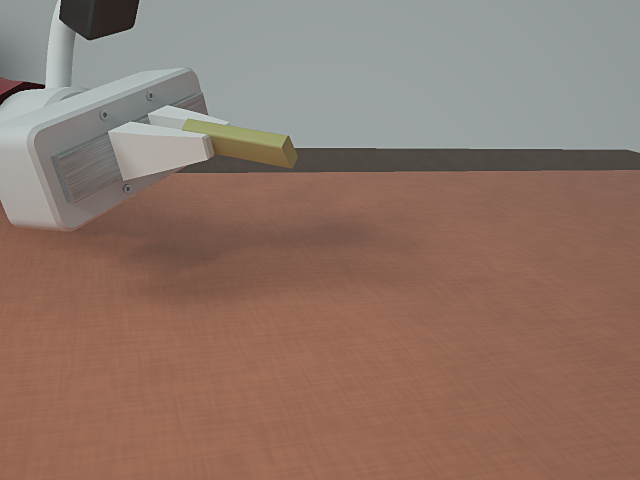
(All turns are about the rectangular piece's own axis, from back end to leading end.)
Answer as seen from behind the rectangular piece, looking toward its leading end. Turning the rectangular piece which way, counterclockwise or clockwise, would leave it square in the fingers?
counterclockwise
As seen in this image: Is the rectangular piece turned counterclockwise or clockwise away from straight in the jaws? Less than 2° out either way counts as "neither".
counterclockwise
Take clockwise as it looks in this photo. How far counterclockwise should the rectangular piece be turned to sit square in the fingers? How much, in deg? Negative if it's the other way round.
-30
